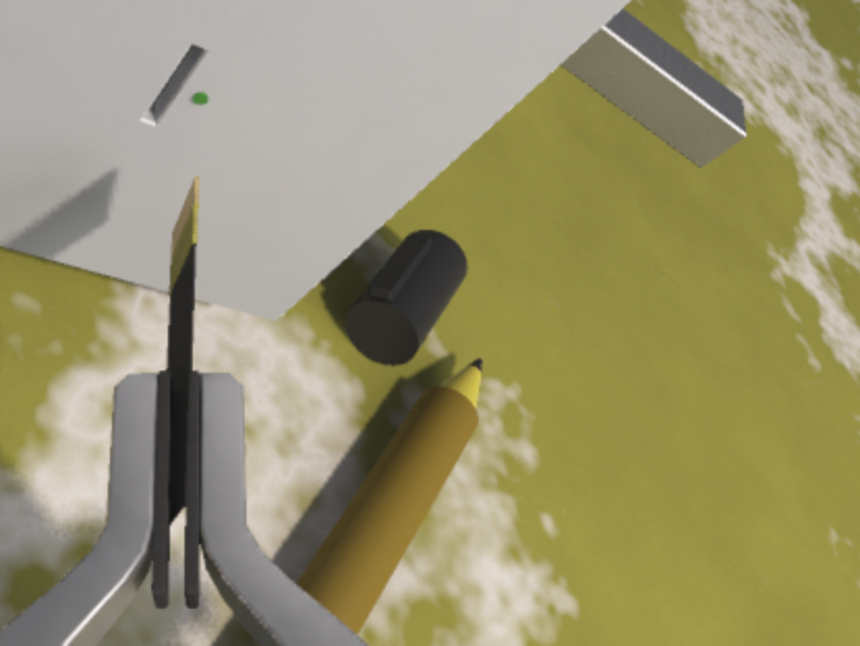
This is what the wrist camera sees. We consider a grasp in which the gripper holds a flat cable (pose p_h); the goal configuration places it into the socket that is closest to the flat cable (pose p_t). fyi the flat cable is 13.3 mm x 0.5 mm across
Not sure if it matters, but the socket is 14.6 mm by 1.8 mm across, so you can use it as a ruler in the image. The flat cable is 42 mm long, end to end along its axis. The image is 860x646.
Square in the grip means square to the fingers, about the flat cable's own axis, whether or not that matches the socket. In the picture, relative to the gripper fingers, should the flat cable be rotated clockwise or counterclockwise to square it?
It should be rotated counterclockwise.
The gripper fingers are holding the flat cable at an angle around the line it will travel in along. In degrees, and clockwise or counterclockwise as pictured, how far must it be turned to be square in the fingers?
15 degrees, counterclockwise
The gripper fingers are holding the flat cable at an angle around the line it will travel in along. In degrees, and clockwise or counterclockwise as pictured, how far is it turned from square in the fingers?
15 degrees, clockwise
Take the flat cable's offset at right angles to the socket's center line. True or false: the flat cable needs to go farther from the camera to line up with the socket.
False
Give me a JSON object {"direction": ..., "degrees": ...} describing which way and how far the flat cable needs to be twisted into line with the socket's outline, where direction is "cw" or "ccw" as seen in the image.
{"direction": "cw", "degrees": 13}
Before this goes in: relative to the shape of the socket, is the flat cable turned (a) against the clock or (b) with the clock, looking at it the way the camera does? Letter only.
a
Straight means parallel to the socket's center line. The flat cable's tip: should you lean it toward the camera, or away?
away
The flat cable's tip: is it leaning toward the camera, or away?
toward
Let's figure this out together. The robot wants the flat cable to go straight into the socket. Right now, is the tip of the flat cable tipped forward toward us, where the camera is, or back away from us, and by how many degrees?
Forward toward us, 2 degrees.
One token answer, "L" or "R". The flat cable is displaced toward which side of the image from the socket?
R
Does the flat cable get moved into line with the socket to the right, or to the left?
left
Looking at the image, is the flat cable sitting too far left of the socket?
No
